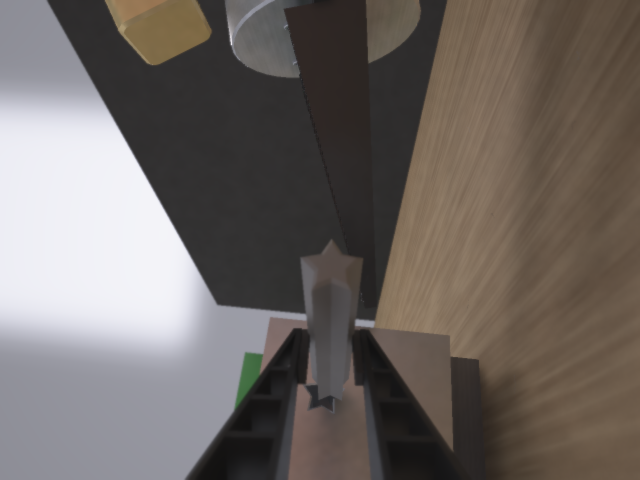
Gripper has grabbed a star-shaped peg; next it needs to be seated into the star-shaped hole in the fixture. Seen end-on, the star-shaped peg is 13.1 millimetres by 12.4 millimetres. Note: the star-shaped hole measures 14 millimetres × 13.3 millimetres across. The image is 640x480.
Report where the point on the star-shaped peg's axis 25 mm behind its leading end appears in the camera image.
[330, 361]
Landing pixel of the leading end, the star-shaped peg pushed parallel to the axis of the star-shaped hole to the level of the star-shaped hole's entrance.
[330, 391]
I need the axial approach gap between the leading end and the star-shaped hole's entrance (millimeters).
8
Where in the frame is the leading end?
[330, 385]
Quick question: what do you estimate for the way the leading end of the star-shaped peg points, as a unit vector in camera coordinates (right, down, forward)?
[0.03, 0.54, 0.84]
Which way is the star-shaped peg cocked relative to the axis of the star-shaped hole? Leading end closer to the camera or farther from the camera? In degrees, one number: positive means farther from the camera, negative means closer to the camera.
0
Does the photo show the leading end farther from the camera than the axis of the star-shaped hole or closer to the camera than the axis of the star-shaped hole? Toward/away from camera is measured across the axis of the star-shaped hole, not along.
farther
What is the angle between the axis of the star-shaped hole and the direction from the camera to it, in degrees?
15
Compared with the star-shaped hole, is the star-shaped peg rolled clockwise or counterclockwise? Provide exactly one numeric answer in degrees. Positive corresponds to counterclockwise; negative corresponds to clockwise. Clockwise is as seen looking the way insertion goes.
5
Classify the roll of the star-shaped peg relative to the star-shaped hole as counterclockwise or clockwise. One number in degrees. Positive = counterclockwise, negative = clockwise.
5
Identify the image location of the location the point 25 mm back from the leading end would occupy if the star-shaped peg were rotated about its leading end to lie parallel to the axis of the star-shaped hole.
[330, 361]
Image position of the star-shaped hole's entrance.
[322, 393]
